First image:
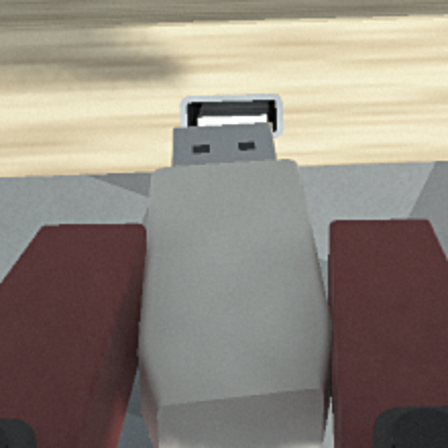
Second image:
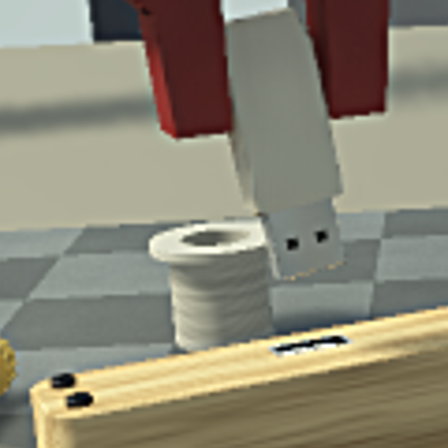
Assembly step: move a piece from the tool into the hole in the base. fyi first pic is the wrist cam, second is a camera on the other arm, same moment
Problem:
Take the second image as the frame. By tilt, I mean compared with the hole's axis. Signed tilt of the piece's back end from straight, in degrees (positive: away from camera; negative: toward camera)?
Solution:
+3°

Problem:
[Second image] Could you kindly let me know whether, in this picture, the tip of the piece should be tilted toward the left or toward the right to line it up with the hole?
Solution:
The tip should be tilted toward the left.

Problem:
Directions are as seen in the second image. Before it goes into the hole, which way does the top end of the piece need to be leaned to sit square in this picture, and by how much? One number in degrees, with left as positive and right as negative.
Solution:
-8°

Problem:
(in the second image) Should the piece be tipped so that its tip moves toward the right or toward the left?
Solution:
Its tip should move toward the left.

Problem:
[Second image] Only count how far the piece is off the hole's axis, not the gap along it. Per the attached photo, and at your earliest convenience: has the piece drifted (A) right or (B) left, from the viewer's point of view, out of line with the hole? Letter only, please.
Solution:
A

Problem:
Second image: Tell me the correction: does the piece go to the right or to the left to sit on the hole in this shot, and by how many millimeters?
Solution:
To the left, 1.0 millimeters

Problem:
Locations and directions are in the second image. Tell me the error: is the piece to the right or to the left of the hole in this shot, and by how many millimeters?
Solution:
To the right, 1.0 millimeters

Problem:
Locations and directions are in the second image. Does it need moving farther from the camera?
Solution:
Yes.

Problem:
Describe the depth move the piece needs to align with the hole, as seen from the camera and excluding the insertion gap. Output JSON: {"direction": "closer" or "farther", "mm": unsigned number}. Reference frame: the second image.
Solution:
{"direction": "farther", "mm": 3.2}
